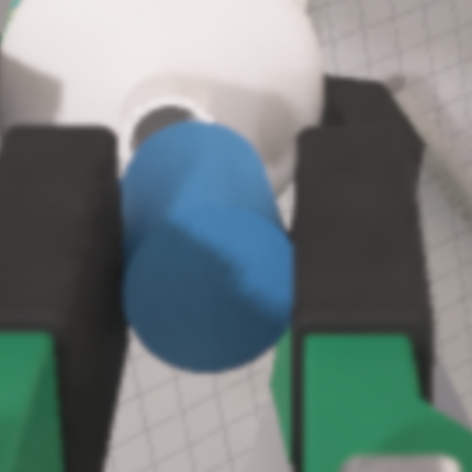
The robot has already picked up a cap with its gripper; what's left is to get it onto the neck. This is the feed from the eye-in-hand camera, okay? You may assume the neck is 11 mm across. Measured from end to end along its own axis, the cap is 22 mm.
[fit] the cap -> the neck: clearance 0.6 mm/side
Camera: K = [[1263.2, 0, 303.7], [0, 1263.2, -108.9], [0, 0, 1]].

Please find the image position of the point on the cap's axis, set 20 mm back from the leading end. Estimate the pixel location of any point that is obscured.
[211, 279]
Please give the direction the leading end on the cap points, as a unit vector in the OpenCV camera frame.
[-0.16, -0.14, 0.98]
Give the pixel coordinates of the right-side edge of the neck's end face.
[216, 133]
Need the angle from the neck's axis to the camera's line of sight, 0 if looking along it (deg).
20°
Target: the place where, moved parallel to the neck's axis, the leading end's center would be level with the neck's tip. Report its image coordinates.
[181, 129]
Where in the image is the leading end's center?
[194, 191]
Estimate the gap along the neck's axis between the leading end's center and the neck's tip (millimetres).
19.1 mm
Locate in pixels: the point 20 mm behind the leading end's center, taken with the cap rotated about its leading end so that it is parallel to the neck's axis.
[211, 279]
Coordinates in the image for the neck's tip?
[169, 142]
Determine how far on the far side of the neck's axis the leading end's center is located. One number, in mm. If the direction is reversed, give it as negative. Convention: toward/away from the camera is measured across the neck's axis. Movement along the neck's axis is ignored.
-1.3
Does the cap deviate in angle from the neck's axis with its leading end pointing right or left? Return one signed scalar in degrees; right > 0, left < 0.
0
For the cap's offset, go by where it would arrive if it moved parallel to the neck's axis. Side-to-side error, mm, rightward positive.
1.7 mm
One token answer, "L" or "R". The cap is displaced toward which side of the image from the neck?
R
